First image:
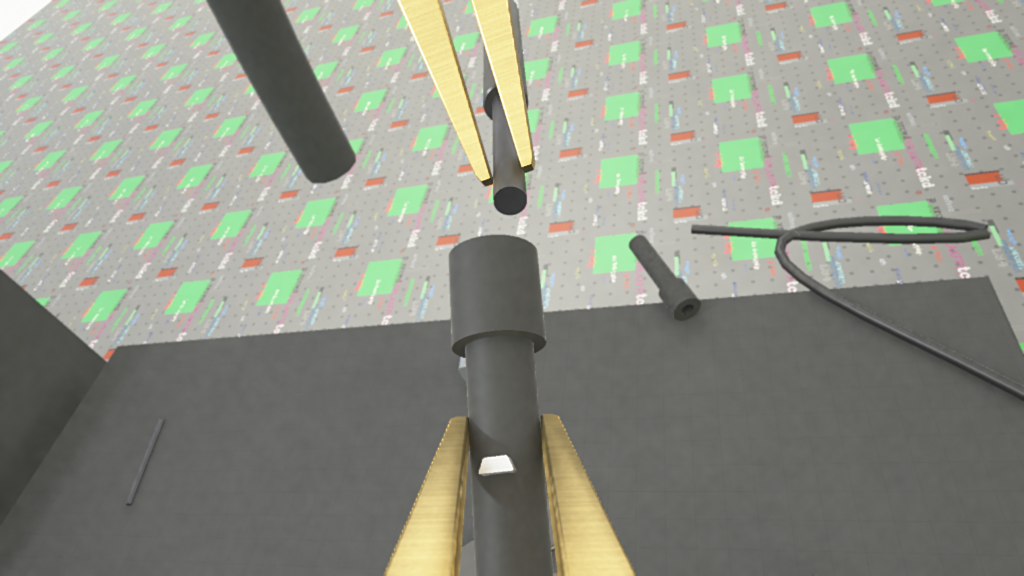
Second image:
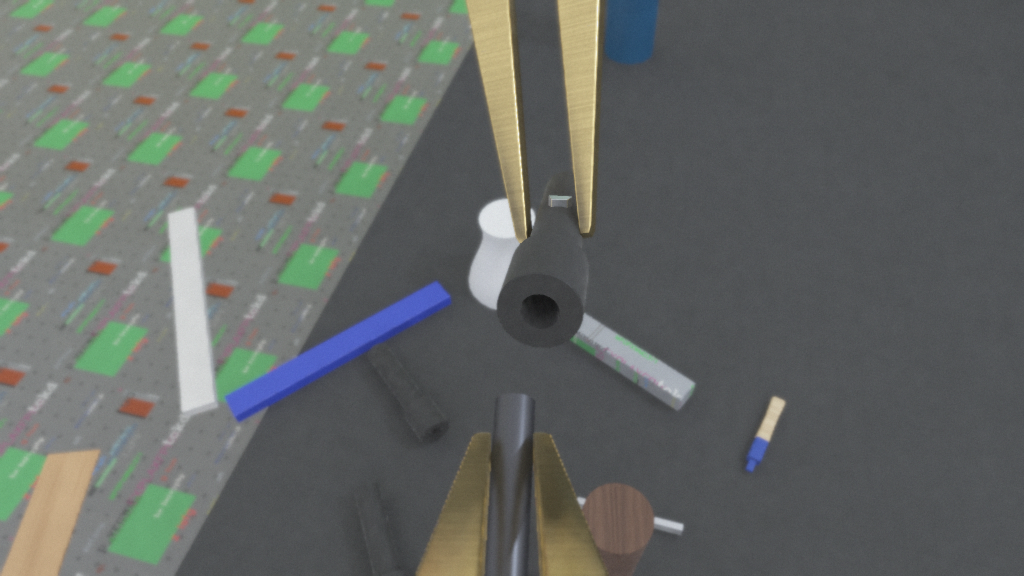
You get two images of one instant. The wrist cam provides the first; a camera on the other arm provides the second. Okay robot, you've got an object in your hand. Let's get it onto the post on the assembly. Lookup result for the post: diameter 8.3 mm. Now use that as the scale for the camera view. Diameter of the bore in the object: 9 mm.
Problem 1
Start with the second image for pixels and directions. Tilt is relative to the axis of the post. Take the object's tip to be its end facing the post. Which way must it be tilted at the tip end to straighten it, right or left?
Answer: right
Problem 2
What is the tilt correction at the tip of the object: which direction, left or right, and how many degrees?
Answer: Right, 6°
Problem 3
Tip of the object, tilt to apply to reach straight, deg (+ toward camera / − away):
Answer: -27°
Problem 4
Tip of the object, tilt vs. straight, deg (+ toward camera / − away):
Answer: 27°
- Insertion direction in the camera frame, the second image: [-0.06, 0.82, -0.56]
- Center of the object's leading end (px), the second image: (539, 311)
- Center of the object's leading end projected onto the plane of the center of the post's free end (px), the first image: (492, 202)
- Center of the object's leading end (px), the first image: (493, 254)
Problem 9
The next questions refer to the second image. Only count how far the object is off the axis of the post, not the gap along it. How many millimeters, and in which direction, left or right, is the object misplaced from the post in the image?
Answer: 4 mm, right
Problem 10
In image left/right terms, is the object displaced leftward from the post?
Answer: No
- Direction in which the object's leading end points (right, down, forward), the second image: [-0.15, 0.48, -0.87]
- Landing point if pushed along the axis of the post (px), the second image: (535, 400)
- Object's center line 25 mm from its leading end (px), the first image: (500, 364)
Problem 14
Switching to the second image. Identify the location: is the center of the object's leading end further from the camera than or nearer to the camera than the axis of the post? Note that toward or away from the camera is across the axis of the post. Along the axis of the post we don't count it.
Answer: Nearer
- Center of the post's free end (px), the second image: (515, 401)
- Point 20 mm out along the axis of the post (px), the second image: (520, 319)
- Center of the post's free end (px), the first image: (510, 201)
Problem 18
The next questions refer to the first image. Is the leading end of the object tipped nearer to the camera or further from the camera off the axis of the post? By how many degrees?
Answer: Nearer, 27°
